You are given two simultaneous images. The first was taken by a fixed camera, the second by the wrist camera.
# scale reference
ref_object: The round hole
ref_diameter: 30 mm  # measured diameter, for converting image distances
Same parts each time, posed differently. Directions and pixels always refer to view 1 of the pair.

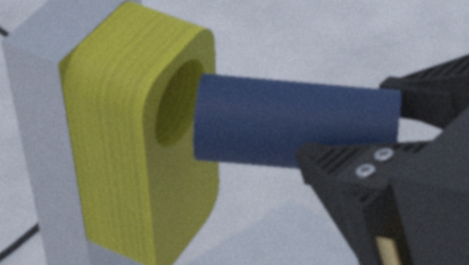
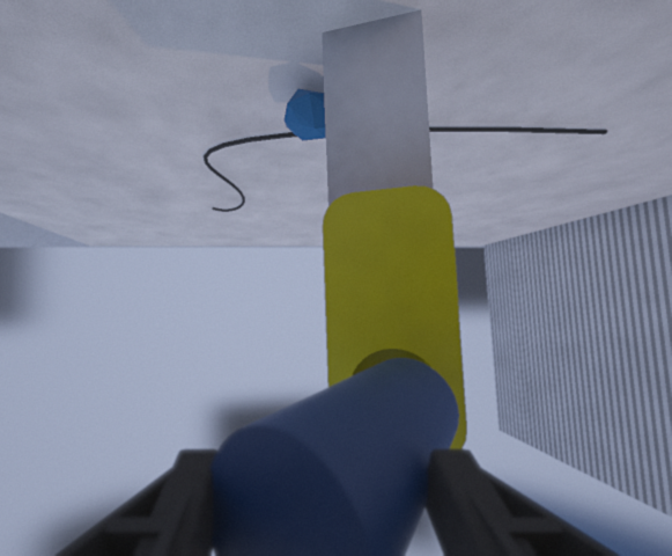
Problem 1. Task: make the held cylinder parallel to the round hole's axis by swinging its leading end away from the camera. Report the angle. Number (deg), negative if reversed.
15.3

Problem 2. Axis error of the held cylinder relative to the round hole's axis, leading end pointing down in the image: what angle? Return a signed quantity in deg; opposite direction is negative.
16.0

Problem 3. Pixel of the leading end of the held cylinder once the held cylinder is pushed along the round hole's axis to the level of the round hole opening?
(176, 107)

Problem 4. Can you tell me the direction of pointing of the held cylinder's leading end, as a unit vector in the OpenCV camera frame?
[-1.00, -0.09, -0.01]

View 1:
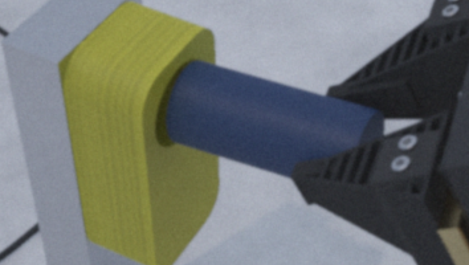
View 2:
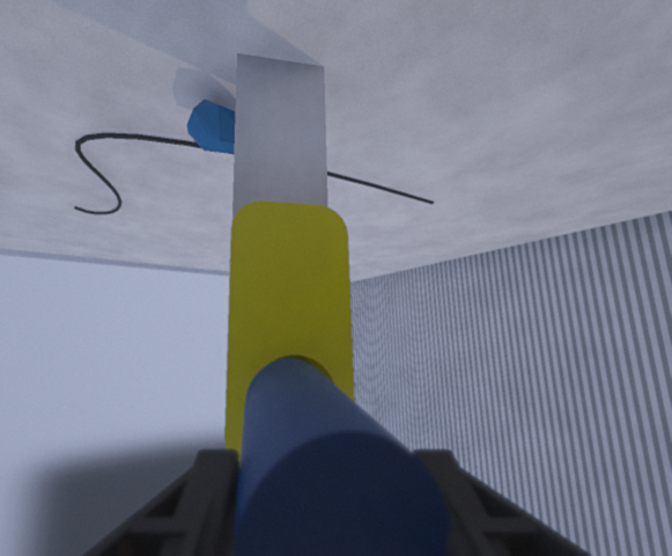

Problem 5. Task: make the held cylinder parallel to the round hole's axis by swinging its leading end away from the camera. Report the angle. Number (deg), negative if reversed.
-1.8

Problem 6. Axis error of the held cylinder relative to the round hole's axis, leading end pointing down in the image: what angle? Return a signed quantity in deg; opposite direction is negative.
4.0

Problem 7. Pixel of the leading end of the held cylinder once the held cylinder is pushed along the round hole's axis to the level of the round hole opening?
(184, 100)

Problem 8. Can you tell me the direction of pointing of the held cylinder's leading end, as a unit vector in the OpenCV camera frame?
[-0.92, -0.26, 0.30]

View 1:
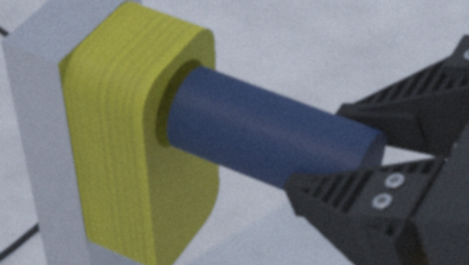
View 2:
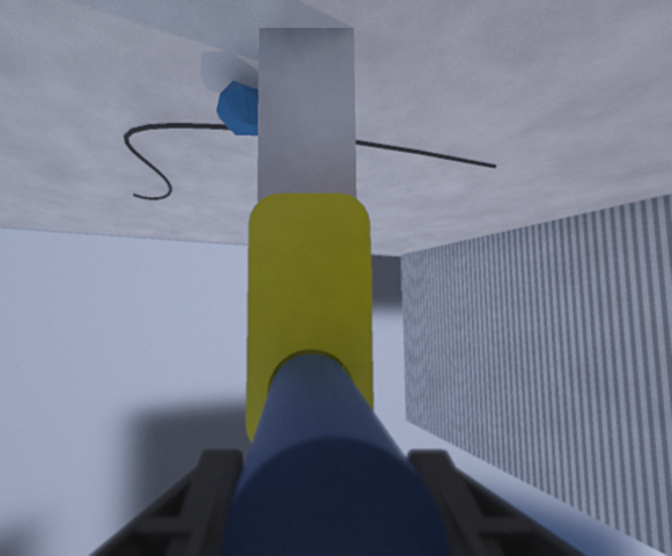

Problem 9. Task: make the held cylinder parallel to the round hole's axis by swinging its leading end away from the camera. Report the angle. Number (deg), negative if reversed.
0.0

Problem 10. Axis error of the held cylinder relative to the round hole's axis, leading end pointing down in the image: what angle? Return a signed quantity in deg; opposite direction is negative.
0.0

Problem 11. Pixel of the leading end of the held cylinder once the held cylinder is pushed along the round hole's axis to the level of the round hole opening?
(180, 103)

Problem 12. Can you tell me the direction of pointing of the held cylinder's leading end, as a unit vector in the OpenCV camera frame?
[-0.90, -0.33, 0.27]

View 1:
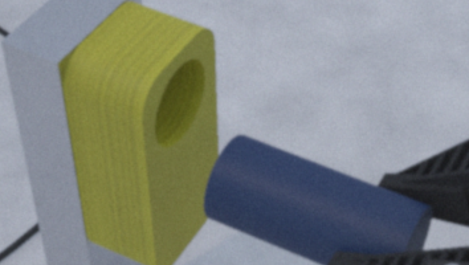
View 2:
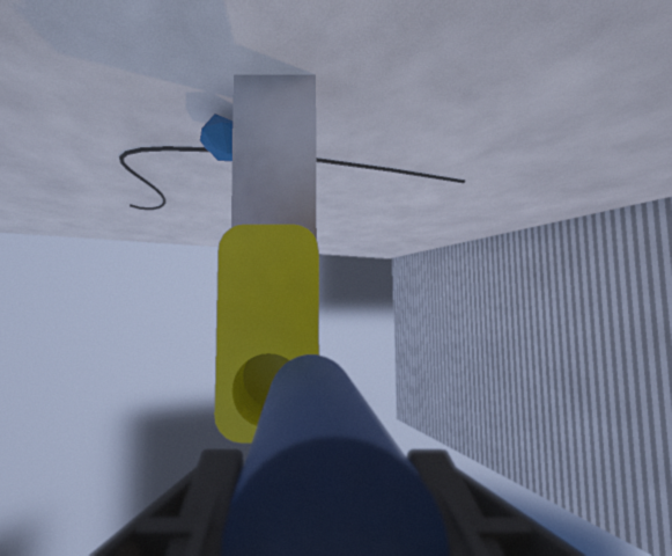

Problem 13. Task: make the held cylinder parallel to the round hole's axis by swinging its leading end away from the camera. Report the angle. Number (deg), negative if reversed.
0.0

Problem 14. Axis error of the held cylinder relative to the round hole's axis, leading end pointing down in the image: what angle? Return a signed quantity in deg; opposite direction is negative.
0.0

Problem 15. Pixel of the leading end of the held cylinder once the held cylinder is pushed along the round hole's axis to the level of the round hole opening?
(153, 147)

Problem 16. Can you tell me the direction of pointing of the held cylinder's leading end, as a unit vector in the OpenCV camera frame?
[-0.90, -0.33, 0.27]

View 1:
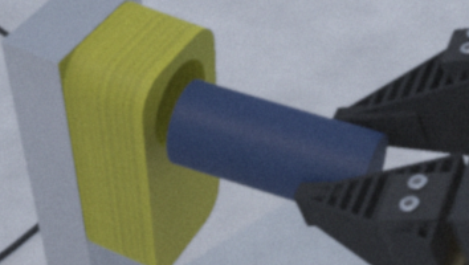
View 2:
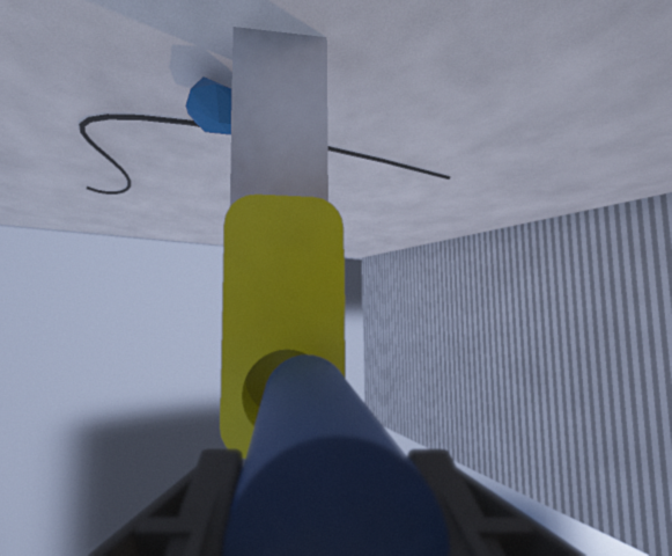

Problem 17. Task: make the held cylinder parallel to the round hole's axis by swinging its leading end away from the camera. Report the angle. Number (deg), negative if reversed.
3.5

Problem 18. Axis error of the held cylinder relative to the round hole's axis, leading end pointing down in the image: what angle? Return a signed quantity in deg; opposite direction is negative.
4.0

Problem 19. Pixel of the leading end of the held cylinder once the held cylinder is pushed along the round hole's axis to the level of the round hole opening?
(170, 115)

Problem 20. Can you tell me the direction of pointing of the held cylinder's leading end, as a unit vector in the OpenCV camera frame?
[-0.94, -0.27, 0.21]

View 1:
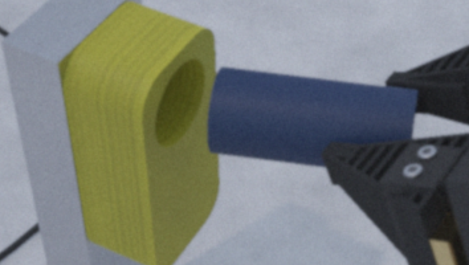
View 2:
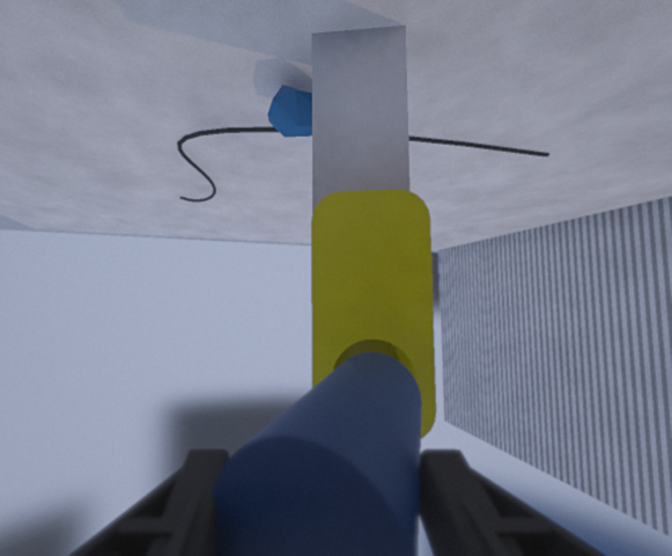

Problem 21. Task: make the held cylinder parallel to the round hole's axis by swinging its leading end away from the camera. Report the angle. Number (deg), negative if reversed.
10.7

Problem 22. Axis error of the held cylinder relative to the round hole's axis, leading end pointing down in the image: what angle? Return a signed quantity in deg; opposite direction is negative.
13.6

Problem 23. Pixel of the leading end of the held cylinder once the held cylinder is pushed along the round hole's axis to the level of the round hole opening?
(183, 97)

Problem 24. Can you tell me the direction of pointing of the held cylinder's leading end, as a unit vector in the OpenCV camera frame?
[-0.99, -0.12, 0.08]
